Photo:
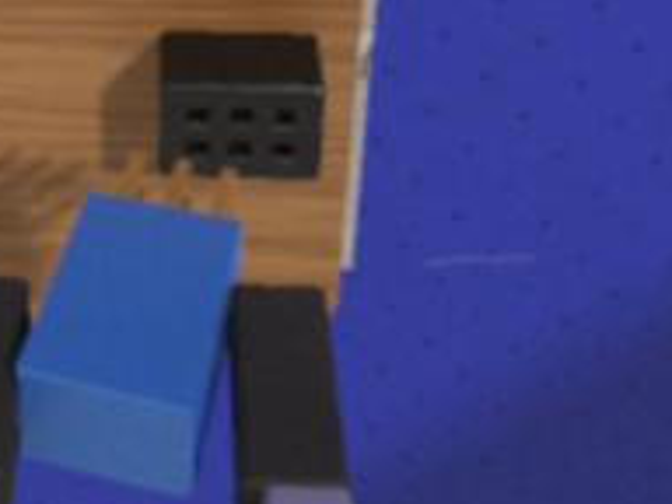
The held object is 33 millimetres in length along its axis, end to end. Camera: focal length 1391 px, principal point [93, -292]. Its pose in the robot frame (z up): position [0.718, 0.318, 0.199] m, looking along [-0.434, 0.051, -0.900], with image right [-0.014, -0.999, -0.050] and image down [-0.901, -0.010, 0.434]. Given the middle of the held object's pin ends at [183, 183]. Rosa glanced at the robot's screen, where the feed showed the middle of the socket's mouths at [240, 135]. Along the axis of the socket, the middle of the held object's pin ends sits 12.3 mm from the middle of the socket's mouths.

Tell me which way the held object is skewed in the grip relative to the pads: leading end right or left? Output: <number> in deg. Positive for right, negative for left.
13

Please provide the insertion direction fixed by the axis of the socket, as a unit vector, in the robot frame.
[0.00, 0.00, -1.00]

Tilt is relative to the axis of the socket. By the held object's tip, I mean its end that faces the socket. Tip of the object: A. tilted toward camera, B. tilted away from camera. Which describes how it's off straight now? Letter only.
B

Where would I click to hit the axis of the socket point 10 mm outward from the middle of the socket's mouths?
[244, 198]

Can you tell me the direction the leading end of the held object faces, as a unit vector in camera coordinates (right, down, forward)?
[0.28, -0.39, 0.88]

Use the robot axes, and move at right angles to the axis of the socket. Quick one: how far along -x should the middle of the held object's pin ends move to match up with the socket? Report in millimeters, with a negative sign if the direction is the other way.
4.1

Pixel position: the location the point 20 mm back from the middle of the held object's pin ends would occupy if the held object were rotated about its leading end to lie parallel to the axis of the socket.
[185, 336]

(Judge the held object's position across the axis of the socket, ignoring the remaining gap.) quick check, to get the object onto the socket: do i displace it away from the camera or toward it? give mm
away from the camera, 4.5 mm

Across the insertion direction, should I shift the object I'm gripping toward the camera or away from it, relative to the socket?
I should shift it away from the camera.

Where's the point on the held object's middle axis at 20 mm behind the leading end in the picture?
[138, 324]

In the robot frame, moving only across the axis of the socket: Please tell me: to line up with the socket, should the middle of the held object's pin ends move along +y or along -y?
-y

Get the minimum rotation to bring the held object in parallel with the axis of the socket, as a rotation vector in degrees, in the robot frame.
[13, -2, 0]

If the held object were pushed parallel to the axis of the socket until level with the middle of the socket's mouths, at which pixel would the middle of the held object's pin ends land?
[182, 106]

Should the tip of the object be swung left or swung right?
It should be swung left.

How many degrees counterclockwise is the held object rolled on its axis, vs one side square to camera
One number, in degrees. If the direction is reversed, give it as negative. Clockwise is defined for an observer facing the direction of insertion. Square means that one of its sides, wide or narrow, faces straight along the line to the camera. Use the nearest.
13

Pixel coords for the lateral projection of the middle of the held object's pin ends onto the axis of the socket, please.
[245, 213]
